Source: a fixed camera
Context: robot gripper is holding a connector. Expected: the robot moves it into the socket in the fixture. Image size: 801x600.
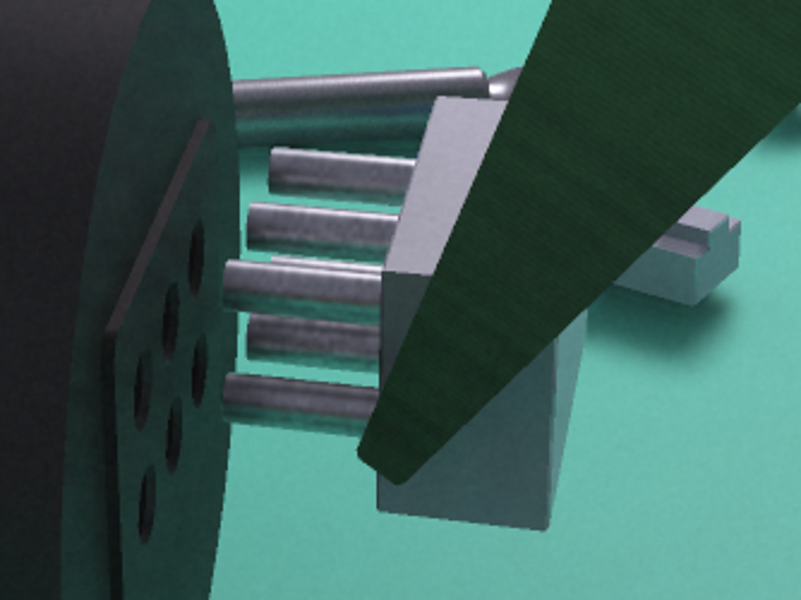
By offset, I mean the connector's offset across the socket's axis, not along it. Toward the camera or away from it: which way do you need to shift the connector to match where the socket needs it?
Toward
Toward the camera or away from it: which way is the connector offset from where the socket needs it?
Away
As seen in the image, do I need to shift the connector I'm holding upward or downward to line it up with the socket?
downward
